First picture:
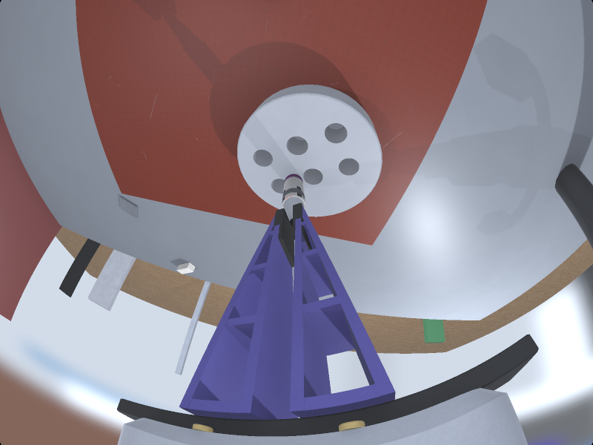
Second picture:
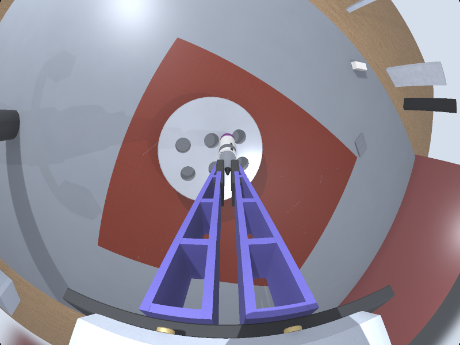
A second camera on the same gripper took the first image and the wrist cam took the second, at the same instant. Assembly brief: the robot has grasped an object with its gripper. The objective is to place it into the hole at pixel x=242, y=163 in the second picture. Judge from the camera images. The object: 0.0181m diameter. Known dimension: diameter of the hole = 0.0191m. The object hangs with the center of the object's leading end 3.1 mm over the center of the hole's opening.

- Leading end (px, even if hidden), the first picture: (293, 182)
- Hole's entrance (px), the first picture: (262, 158)
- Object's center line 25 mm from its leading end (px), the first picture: (293, 191)
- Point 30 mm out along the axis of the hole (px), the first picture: (254, 177)
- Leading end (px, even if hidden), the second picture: (227, 139)
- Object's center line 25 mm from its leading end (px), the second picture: (227, 146)
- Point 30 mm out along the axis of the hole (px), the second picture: (250, 167)
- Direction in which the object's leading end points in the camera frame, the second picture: [-0.01, -0.47, 0.88]
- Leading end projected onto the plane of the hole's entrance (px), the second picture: (226, 139)
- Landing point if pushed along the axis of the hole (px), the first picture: (294, 180)

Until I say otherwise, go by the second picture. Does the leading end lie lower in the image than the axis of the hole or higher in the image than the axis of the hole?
Higher

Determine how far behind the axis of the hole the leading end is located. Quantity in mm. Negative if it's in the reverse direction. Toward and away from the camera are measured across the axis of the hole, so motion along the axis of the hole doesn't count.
-30.4

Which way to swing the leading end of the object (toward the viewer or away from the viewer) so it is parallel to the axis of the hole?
Toward

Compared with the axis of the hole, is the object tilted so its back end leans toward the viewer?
Yes

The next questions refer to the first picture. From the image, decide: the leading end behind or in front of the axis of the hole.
Behind
